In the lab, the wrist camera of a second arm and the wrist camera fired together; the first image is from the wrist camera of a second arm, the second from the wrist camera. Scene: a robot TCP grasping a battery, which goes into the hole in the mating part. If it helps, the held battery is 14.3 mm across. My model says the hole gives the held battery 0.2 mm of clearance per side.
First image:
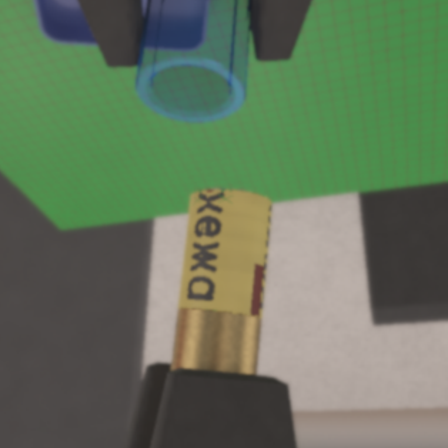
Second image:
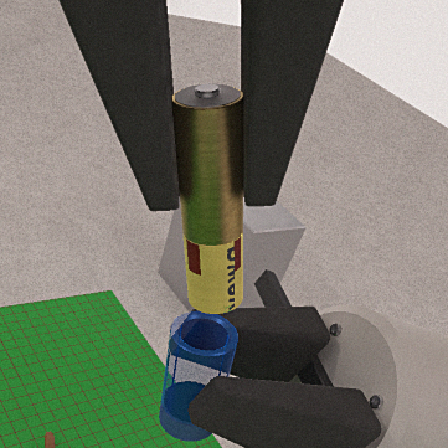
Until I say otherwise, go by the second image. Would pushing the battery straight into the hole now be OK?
No. Tilt the battery's back end 10.7 degrees right and 2.5 degrees farther from the camera, pivoting on its tip. Move the battery 1 mm left and 9 mm farther from the camera. Then push it straight in.

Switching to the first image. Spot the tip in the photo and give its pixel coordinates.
(231, 198)

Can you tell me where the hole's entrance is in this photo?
(190, 93)

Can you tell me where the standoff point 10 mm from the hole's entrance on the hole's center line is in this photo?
(185, 140)

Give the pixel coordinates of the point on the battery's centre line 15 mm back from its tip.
(222, 283)

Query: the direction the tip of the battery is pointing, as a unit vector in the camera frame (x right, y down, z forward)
[0.11, -0.98, 0.19]

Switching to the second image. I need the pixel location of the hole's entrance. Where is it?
(204, 331)

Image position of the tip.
(215, 297)

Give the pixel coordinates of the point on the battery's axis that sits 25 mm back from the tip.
(212, 210)

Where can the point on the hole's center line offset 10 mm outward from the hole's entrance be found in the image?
(209, 305)

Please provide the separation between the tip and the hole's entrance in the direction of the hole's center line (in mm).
20

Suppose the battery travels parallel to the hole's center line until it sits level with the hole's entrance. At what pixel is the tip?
(205, 352)

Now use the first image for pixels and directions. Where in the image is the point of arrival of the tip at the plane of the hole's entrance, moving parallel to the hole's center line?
(238, 103)

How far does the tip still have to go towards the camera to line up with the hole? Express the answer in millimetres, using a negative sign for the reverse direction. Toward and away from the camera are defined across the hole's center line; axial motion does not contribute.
+2

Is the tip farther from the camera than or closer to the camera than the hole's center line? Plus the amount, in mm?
2 mm farther
